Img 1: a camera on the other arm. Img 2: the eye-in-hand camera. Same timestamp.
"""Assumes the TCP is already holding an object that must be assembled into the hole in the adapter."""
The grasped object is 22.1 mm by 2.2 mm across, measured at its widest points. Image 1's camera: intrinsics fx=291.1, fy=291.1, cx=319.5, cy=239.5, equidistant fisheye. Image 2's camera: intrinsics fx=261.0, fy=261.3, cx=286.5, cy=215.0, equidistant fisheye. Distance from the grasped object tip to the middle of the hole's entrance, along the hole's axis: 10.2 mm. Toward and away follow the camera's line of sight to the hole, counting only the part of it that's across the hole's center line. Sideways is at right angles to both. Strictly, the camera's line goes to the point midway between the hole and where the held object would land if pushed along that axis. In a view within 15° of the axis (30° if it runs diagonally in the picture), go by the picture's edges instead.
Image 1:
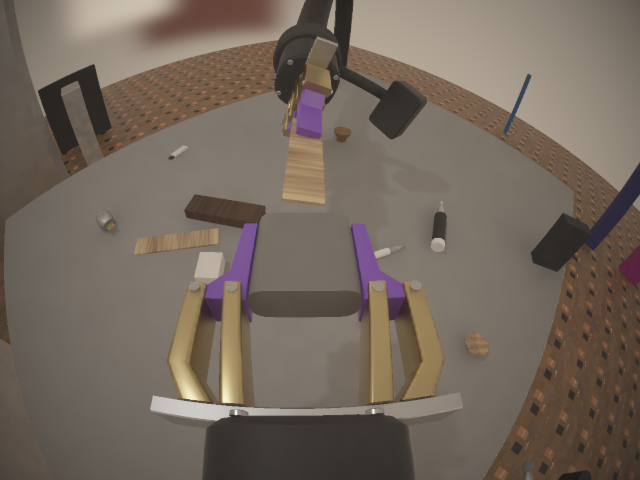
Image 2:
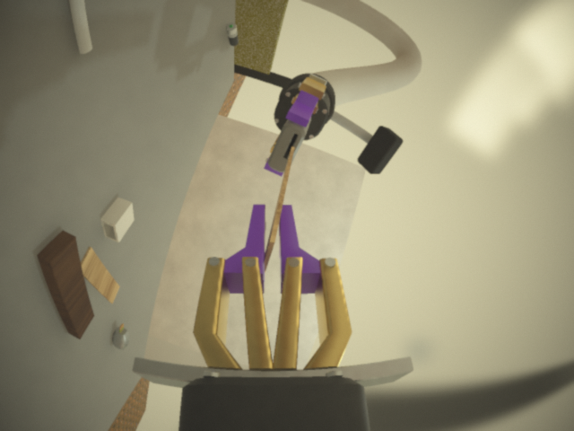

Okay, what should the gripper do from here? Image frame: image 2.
Tilt the object's tail end 4° to the left, pivoting on its tip. Twist it 8° clockwise, as seen from its tail end. Shift the object 3.3 mm to the left and 5.3 mm nearer to the camera. Then push it straight in.
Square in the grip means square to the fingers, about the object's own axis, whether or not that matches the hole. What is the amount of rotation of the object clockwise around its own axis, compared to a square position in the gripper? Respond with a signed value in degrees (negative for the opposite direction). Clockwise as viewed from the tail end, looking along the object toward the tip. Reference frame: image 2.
12
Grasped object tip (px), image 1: [303, 202]
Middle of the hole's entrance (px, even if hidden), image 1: [313, 220]
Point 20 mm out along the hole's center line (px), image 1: [313, 197]
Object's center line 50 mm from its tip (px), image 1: [305, 151]
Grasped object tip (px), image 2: [289, 159]
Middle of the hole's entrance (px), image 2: [290, 146]
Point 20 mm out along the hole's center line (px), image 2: [285, 157]
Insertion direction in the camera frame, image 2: [0.18, -0.61, 0.77]
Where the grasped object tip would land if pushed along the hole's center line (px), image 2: [291, 154]
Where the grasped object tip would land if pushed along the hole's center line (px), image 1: [303, 215]
